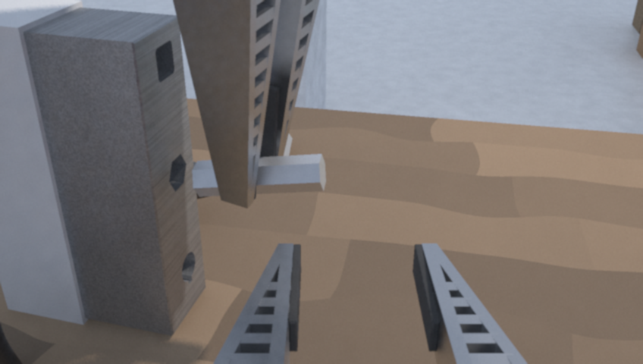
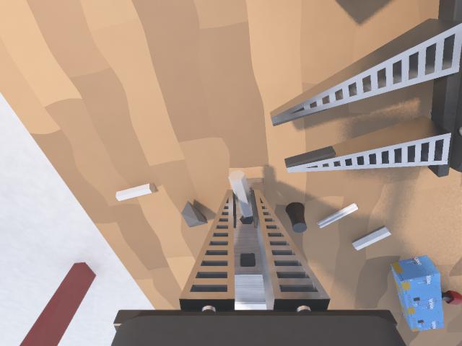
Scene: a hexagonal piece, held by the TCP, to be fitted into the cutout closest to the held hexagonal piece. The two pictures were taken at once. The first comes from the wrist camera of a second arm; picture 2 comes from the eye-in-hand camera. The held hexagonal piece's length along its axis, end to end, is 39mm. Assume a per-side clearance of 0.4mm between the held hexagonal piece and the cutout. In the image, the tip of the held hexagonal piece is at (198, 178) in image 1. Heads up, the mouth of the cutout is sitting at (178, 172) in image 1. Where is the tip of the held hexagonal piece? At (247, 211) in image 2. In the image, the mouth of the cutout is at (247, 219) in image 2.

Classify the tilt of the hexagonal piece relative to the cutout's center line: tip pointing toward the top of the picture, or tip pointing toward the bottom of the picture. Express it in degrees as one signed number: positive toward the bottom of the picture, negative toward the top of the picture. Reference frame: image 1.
10

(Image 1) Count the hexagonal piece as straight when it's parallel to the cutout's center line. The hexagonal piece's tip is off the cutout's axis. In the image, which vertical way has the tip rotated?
Down

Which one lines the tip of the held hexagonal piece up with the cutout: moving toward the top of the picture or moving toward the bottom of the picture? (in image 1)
up

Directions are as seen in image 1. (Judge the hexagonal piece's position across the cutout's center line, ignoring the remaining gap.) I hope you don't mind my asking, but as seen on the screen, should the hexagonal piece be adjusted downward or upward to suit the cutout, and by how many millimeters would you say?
Upward, 0.9 mm

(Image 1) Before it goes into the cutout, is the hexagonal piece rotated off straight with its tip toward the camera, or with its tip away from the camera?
It's rotated with its tip toward the camera.

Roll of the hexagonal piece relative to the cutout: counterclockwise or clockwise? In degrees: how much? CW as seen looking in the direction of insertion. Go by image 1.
3° counterclockwise
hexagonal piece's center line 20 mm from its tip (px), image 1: (261, 175)
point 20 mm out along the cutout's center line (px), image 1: (238, 181)
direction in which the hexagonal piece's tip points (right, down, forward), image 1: [-0.98, 0.05, 0.18]
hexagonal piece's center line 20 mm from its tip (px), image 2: (242, 194)
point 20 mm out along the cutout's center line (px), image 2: (245, 199)
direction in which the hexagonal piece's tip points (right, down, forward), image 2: [0.24, 0.73, 0.64]
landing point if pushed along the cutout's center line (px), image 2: (248, 218)
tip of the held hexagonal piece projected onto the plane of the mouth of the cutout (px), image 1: (176, 175)
